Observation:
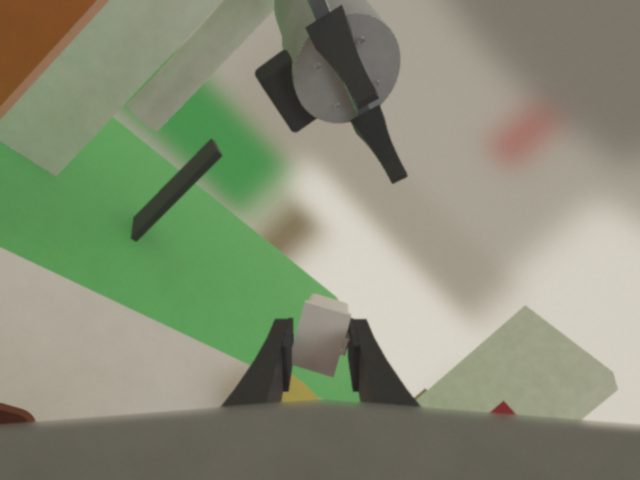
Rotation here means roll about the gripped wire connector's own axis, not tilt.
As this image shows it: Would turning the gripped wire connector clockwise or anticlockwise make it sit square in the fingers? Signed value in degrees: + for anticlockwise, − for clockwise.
15
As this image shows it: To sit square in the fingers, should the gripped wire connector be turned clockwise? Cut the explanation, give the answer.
No
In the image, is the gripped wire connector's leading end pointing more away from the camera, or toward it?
Away
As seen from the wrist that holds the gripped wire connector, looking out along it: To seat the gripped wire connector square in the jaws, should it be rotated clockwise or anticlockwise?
Anticlockwise
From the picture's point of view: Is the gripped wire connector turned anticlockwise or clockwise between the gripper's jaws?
Clockwise
